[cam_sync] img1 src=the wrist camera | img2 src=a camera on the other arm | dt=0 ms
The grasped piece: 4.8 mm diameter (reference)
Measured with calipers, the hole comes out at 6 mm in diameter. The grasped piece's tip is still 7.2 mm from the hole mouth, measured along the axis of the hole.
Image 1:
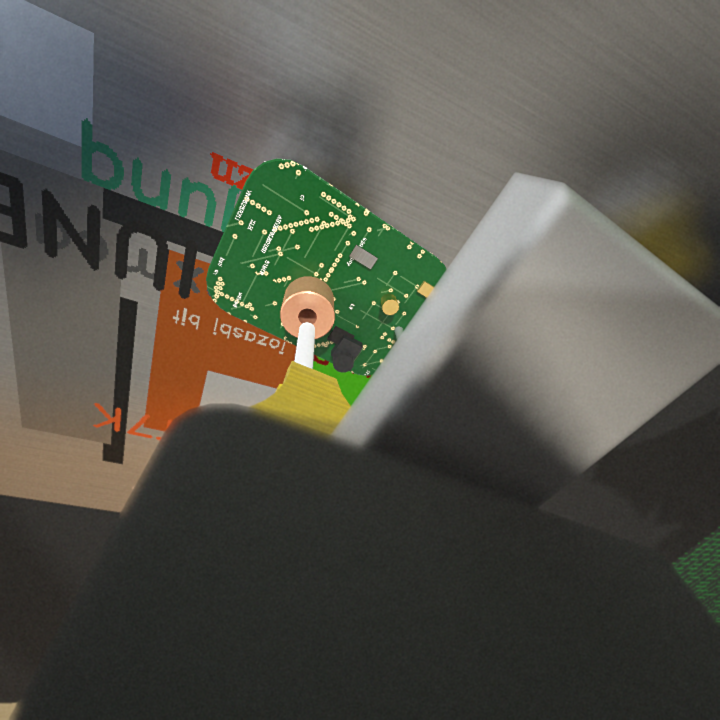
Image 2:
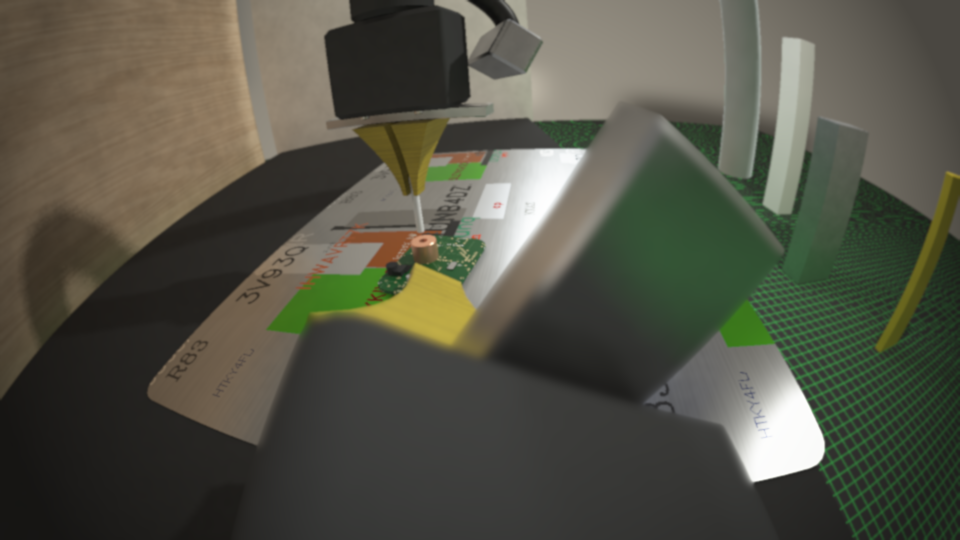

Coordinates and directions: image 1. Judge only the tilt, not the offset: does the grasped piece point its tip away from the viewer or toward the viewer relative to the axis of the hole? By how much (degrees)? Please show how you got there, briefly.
If it were straight, the grasped piece would be seen about 29° from end-on
It's seen about 28° from end-on
Its back end leans 29 - 28 = 1° toward the viewer, so its tip points away from the viewer
Answer: Away, 1°
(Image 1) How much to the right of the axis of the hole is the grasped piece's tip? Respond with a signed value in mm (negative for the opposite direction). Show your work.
Tip at (307, 329), hole at (307, 317)
Gap along the axis ≈ 7.2 mm
Pushed straight in, it lands at (308, 318)
Its miss has a component of 0.9 px to the right
Scale that way ≈ 3.16 px/mm
Offset = 0.9 / 3.16 = 0.3 mm
Answer: +0.3
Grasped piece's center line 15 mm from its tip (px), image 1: (304, 355)
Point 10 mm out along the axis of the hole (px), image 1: (306, 332)
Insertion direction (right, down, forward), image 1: [-0.08, -0.55, 0.83]
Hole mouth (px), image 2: (423, 240)
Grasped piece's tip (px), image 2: (420, 231)
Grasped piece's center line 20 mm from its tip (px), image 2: (416, 203)
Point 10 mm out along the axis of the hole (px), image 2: (420, 227)
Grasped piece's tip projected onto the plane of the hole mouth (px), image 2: (422, 240)
